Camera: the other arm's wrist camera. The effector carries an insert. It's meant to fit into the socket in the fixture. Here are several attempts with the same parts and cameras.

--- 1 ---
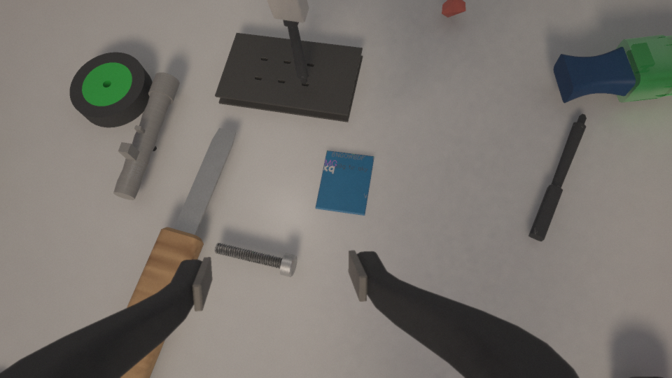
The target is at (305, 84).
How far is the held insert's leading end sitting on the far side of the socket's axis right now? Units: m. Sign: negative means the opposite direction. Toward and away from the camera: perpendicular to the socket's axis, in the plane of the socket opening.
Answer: -0.0009
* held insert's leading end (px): (304, 83)
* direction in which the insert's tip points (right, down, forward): [0.07, 0.41, 0.91]

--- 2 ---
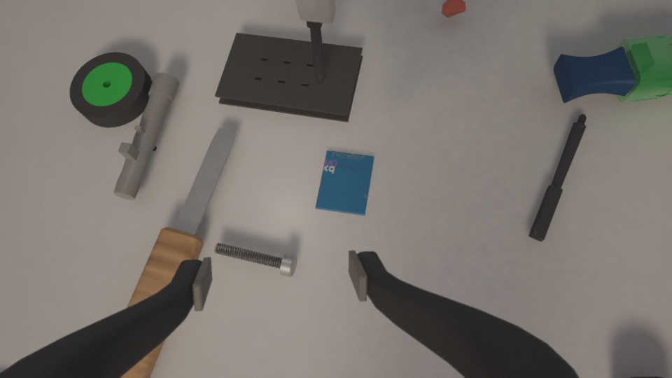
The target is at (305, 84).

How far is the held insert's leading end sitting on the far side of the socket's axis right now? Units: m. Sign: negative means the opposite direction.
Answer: -0.0062
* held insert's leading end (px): (320, 83)
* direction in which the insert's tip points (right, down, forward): [0.03, 0.38, 0.92]

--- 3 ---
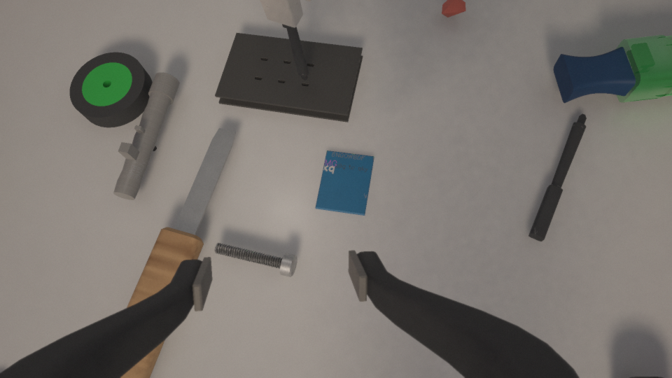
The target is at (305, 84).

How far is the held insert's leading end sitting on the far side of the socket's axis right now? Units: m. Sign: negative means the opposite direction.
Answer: 0.0020
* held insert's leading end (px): (304, 79)
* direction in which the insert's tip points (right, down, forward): [0.09, 0.35, 0.93]

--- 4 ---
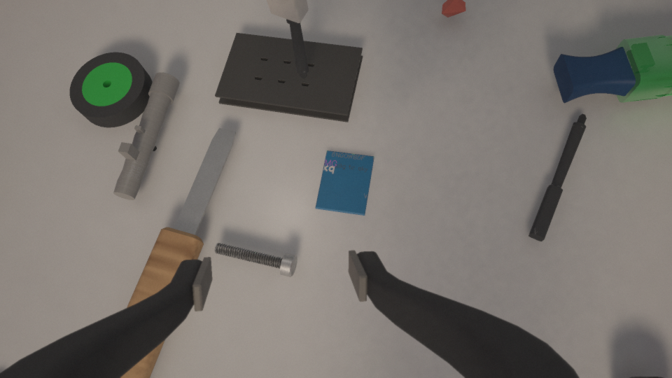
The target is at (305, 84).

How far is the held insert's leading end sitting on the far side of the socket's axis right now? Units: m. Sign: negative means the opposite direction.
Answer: -0.0023
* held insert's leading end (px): (303, 78)
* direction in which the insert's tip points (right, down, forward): [0.04, 0.36, 0.93]

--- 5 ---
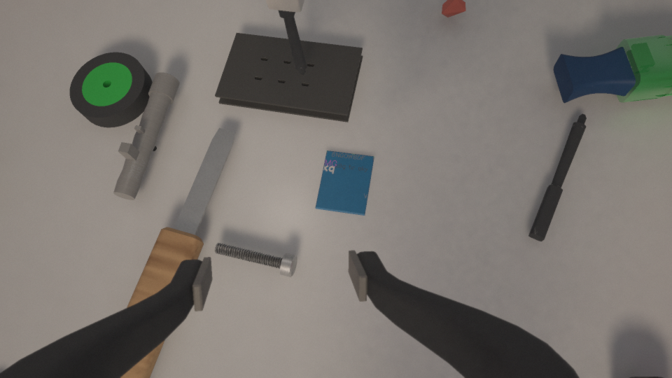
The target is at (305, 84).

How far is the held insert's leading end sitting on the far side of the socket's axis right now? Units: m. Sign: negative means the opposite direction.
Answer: 0.0000
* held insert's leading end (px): (302, 74)
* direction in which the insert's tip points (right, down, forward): [0.08, 0.37, 0.93]
